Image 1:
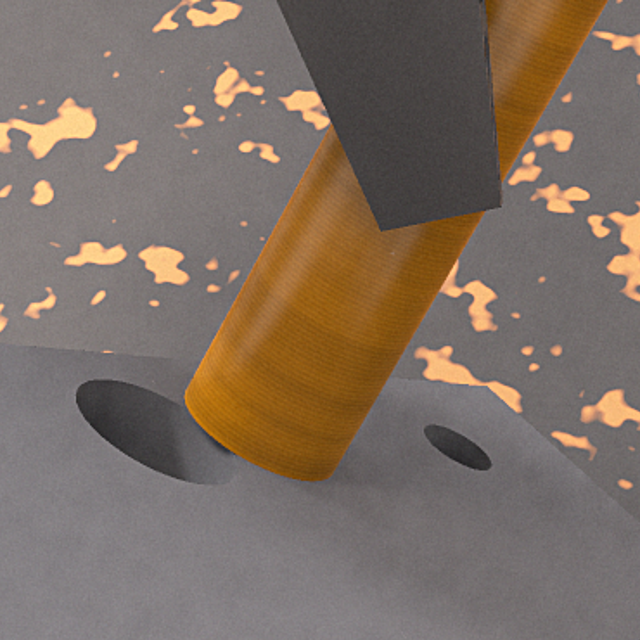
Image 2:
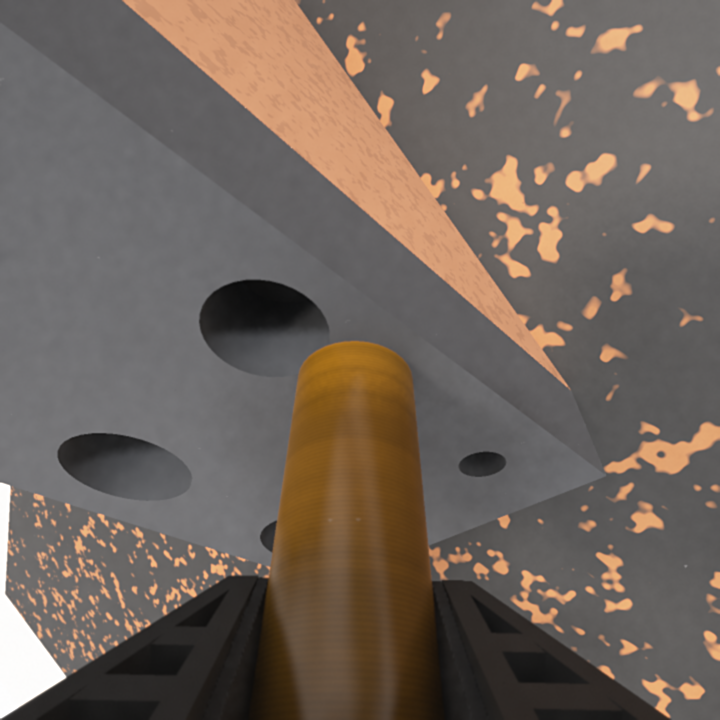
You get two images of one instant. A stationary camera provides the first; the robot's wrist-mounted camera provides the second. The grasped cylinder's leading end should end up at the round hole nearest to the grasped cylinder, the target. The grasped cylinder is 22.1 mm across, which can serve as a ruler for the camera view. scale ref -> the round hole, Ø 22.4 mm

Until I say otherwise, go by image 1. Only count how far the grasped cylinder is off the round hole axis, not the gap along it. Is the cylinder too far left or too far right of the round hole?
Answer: right
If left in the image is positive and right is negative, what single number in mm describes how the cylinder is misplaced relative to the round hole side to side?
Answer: -11.4 mm
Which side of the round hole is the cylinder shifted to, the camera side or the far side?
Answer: The far side, 16.4 mm.
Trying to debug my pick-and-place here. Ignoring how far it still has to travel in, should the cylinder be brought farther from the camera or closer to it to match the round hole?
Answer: Closer
